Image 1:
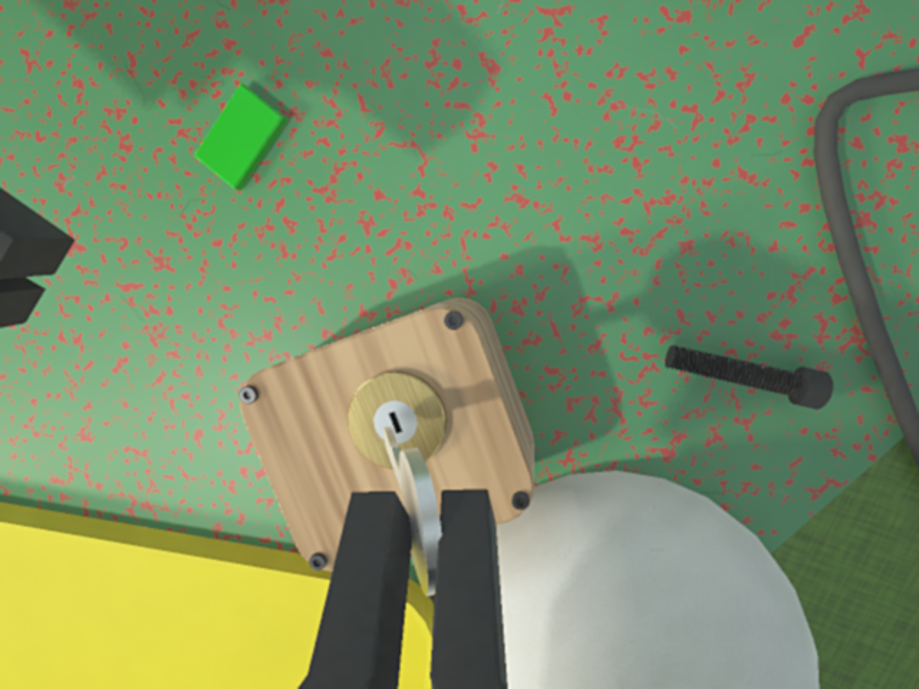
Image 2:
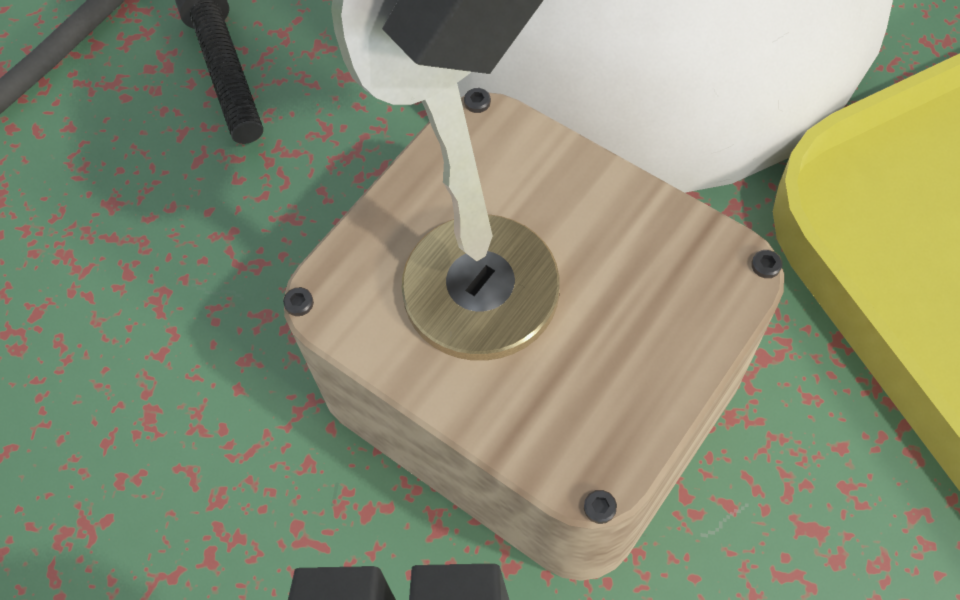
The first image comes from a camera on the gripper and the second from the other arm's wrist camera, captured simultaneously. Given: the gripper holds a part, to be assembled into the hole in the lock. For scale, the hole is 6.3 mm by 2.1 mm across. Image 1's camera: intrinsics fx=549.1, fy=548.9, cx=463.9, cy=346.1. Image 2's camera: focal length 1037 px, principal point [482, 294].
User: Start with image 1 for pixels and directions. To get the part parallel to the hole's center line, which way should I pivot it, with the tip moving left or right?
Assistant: right

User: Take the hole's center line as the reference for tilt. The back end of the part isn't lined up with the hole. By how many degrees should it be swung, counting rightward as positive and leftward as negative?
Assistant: -22°

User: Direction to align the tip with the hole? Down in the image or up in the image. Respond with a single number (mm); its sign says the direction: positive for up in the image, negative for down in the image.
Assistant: -0.1

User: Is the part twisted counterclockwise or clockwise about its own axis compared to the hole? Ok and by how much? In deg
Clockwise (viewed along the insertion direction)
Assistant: clockwise, 16 degrees

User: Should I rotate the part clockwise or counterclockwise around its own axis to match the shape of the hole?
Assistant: counterclockwise

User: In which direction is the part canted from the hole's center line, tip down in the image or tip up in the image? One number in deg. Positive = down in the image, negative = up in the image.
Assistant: -4

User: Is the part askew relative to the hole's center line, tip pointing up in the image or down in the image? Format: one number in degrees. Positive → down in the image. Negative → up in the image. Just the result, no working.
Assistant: -4
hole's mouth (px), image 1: [395, 422]
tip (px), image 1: [386, 431]
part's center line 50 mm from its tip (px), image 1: [426, 534]
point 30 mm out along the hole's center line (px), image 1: [362, 460]
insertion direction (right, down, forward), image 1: [0.12, -0.14, 0.98]
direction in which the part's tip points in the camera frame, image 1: [-0.27, -0.21, 0.94]
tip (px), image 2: [478, 256]
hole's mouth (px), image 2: [480, 280]
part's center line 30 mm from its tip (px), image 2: [439, 102]
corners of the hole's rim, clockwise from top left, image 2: [486, 264], [495, 270], [474, 296], [464, 290]
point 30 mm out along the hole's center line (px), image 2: [472, 186]
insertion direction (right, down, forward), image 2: [0.04, 0.45, 0.89]
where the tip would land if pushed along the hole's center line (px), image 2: [480, 281]
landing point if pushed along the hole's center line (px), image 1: [395, 422]
